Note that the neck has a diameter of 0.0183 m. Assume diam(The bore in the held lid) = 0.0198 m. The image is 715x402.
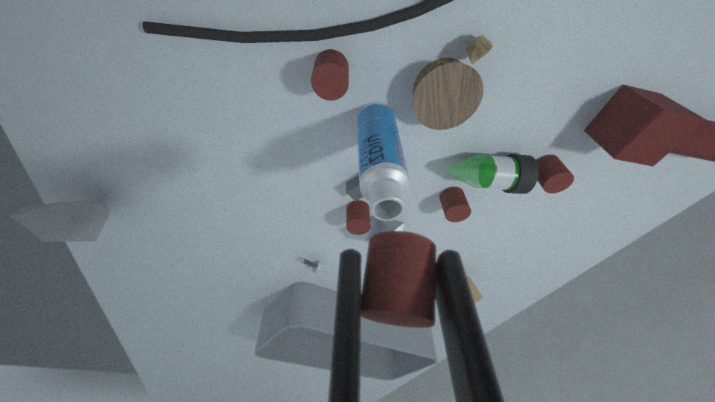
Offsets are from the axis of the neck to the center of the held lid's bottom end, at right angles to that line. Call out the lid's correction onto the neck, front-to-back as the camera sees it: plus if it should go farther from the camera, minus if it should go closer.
+31 mm

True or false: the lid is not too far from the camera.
True

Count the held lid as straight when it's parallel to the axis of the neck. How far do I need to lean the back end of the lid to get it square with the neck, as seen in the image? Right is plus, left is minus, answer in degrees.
12°

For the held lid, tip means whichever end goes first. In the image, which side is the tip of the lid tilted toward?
Right

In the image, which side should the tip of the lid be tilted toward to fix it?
Left

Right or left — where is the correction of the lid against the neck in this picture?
Left

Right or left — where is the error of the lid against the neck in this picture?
Right

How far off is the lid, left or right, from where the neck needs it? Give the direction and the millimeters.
4 mm right

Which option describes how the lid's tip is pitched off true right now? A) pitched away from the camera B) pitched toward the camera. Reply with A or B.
B

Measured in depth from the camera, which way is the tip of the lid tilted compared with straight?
Toward the camera

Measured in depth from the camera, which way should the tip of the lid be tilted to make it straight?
Away from the camera
